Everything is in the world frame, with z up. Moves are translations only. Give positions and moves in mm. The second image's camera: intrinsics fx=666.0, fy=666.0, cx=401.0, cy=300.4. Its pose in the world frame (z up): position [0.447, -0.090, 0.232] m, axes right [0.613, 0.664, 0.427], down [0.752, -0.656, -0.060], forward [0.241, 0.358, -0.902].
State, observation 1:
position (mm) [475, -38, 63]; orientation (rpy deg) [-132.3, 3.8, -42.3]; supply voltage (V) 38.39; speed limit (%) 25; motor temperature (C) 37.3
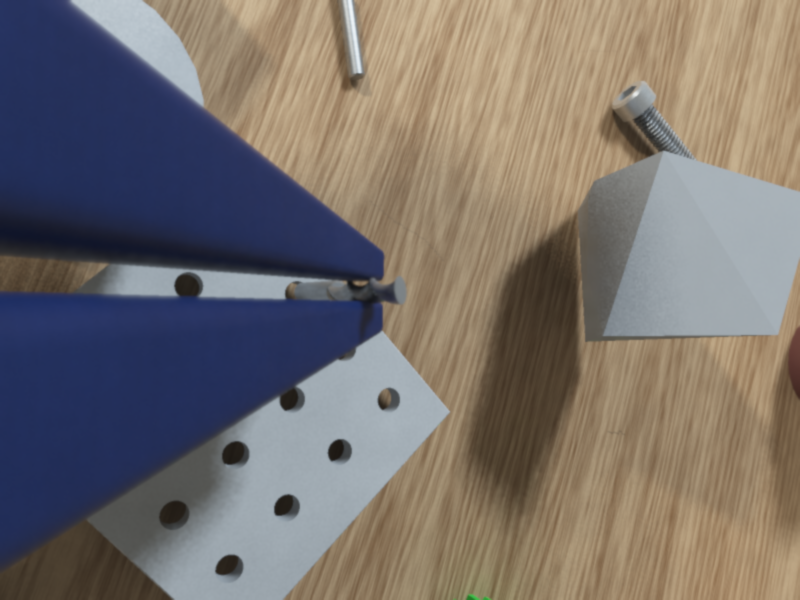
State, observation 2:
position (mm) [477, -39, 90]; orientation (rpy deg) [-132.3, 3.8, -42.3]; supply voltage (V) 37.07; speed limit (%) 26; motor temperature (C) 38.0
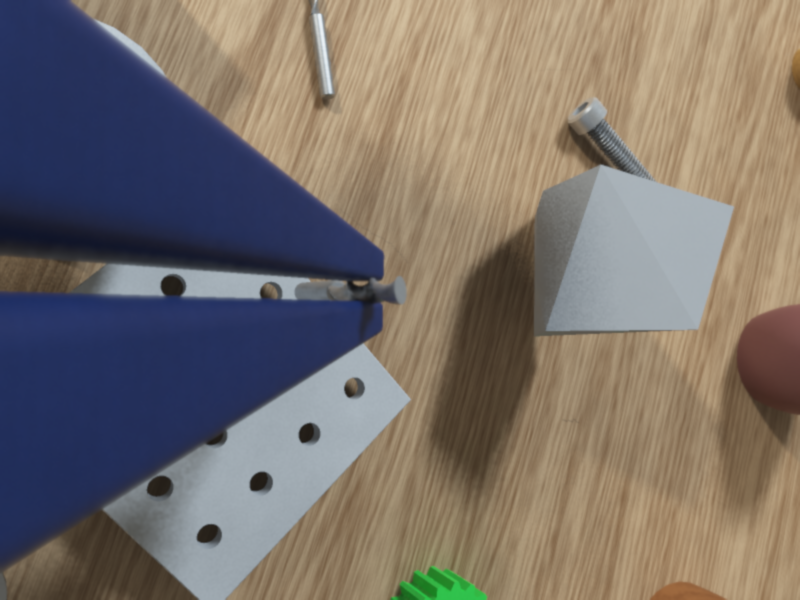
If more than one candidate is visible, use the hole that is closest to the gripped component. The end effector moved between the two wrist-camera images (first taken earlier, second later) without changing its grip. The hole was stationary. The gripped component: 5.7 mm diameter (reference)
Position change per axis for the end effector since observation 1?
[2, -1, 27]
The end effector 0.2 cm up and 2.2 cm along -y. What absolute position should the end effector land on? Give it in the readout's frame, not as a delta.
[477, -61, 92]
